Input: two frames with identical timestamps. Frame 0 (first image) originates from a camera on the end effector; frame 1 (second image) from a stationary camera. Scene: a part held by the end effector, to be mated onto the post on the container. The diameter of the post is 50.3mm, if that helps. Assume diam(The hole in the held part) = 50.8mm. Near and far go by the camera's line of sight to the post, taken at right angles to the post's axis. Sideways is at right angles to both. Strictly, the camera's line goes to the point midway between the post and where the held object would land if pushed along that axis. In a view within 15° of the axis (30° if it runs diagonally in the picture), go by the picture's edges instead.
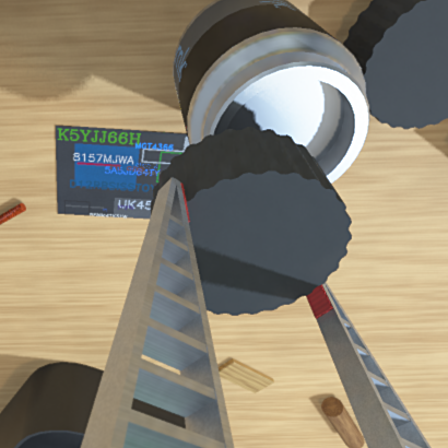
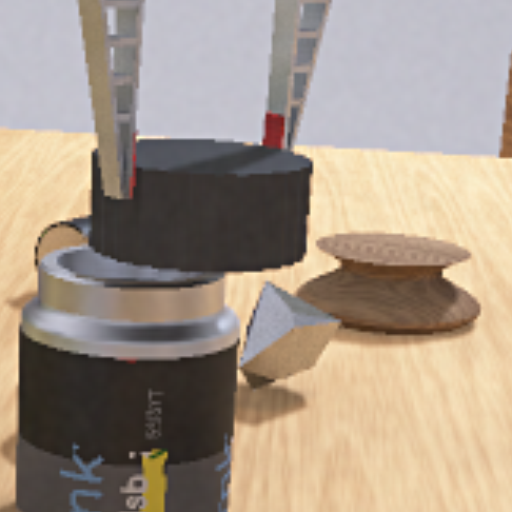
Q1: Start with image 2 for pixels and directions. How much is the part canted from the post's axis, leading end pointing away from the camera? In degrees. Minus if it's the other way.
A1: 0

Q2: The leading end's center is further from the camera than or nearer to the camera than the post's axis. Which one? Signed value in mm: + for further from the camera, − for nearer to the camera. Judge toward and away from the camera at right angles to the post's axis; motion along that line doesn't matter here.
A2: -17
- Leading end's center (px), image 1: (234, 204)
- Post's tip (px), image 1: (287, 142)
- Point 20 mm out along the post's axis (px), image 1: (308, 176)
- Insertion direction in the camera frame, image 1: [0.00, -0.63, 0.77]
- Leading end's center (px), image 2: (196, 248)
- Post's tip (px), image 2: (133, 263)
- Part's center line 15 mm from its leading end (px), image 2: (200, 190)
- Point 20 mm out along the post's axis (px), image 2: (136, 188)
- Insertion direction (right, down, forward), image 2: [-0.04, 0.95, 0.31]
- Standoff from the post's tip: 9 mm
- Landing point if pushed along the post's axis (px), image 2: (194, 281)
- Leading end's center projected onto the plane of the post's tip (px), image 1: (229, 189)

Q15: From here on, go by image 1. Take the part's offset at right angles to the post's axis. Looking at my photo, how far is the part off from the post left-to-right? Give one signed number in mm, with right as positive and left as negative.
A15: -23 mm

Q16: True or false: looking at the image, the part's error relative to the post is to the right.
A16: False
